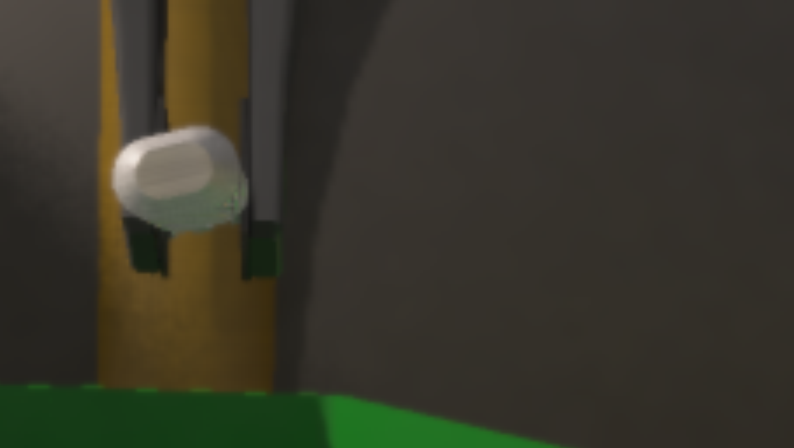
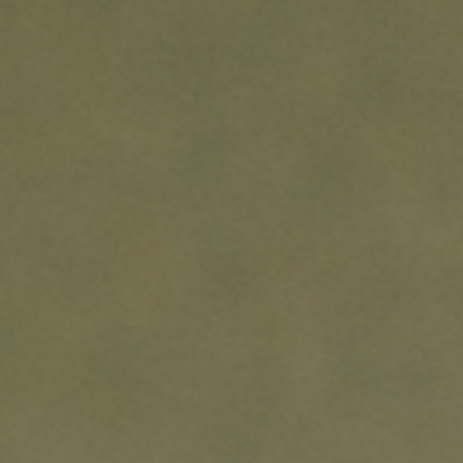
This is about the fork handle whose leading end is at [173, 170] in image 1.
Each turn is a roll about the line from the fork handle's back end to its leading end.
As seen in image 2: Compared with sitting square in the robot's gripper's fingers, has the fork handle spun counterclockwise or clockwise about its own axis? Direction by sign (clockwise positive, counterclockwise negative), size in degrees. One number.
13.9
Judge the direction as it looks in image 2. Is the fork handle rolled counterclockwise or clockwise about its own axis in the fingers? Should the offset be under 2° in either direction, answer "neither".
clockwise
